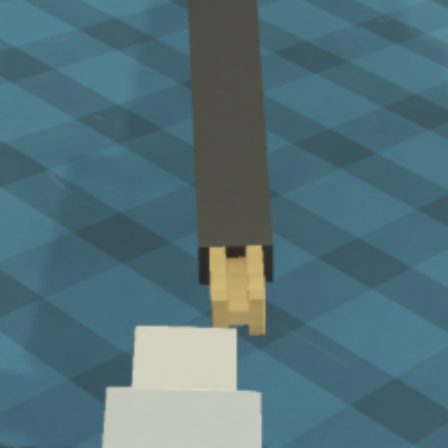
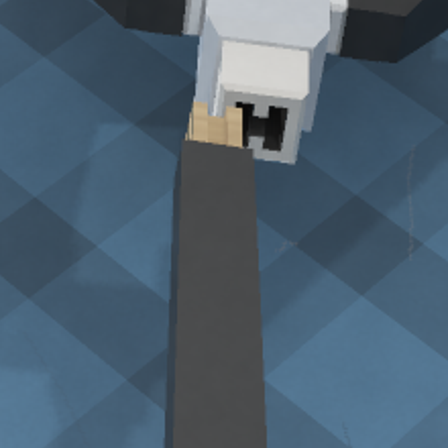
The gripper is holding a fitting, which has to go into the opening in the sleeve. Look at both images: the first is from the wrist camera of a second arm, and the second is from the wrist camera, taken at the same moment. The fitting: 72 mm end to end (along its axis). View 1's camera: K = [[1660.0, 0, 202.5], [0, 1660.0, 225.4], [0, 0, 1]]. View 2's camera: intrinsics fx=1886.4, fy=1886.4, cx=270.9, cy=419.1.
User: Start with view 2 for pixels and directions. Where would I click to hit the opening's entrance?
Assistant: (258, 126)
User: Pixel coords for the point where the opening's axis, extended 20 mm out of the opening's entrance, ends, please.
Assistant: (252, 292)
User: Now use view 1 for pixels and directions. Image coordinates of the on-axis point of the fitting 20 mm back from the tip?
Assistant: (228, 131)
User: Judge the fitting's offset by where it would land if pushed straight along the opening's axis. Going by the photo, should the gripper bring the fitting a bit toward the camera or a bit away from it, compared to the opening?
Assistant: A bit away from the camera, 1.4 mm.
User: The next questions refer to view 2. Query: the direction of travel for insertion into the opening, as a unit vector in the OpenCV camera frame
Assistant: [0.02, -0.69, 0.73]
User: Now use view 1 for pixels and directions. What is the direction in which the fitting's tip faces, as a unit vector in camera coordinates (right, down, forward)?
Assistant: [0.02, 0.68, -0.73]
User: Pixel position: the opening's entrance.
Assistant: (185, 357)
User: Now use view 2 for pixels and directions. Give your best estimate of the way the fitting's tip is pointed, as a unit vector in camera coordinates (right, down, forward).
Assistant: [-0.02, -0.69, 0.73]
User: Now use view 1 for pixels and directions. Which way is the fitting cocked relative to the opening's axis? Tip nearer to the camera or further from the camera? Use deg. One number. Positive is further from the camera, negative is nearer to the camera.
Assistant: 0.4
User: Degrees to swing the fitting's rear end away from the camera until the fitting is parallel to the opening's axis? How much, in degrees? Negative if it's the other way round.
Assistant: 0.4
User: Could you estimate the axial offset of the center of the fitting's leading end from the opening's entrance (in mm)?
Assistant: 2.5 mm
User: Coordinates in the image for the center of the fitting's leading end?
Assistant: (238, 317)
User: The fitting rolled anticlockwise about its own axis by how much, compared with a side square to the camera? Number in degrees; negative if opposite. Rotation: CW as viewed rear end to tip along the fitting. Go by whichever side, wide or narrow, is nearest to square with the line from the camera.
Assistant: 1.4
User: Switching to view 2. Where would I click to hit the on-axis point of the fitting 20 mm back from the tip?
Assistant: (213, 293)
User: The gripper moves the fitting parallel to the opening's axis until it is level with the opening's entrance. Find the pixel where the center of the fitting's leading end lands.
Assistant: (214, 105)
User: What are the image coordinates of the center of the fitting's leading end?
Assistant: (213, 123)
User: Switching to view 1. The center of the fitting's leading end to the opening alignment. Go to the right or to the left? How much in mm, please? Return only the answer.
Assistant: left, 3.6 mm
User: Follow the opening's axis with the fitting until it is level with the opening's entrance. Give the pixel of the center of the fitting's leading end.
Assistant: (238, 344)
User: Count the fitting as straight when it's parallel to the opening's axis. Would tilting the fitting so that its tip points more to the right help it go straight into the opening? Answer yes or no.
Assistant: no
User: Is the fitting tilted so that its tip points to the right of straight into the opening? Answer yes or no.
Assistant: yes
